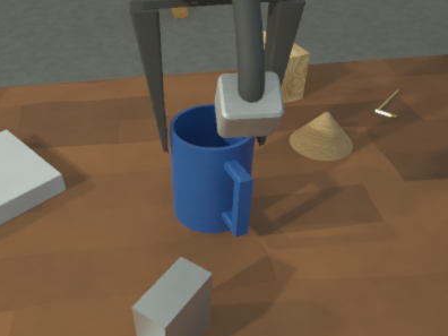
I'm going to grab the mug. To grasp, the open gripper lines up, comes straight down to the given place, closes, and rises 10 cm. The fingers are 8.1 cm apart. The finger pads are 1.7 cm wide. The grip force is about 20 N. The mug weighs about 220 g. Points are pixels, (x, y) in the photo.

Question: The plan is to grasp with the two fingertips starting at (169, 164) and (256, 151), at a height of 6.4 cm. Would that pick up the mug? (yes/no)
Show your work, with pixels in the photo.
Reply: Way in: clear.
The fingers overlap it by 3.1 cm from their tips.
Width at the pads: 7.4 cm
Once gripped, the pads press on it head-on.
Weight: about 220 g
Center of mass: (214, 178), 0.3 cm horizontally from the middle of where it's gripped
The pads can hold that.
Answer: yes
